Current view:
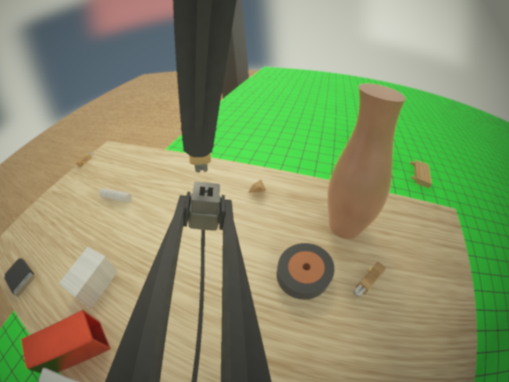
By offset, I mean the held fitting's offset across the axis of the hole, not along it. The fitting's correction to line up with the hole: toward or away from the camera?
Toward

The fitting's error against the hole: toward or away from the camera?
Away

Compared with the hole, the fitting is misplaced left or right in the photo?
Left

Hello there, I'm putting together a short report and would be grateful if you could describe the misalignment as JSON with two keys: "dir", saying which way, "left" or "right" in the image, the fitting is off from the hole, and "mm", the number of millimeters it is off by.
{"dir": "left", "mm": 3}

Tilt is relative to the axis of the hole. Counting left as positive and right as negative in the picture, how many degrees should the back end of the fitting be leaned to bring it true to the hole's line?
-9°

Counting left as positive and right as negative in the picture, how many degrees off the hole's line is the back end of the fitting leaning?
9°

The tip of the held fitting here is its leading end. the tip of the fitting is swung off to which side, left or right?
right
